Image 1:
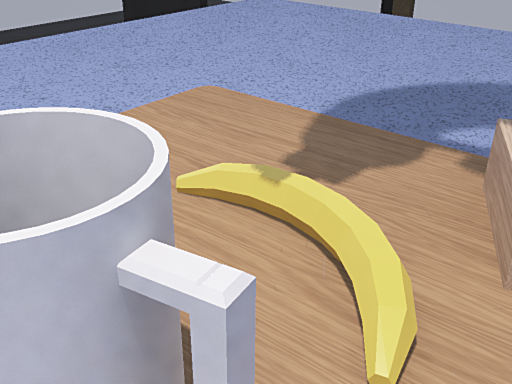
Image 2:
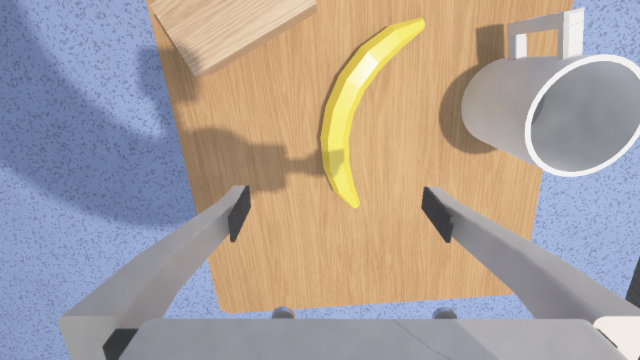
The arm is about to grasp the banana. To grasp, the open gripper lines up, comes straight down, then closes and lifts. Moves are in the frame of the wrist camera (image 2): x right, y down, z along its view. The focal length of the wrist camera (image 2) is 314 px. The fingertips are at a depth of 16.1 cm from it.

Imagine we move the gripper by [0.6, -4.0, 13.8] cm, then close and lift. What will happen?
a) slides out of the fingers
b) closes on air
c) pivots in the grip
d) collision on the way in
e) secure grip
e

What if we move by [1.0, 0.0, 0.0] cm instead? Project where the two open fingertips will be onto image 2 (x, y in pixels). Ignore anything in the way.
[269, 196] and [440, 197]

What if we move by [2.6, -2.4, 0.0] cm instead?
[301, 149] and [473, 150]

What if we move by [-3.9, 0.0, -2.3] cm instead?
[150, 199] and [350, 200]

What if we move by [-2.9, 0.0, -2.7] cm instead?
[167, 199] and [373, 200]

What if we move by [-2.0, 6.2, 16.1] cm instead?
[265, 248] and [351, 249]

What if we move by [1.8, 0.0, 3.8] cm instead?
[292, 193] and [431, 194]

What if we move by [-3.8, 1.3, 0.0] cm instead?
[176, 221] and [348, 221]

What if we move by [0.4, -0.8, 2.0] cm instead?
[264, 181] and [417, 181]
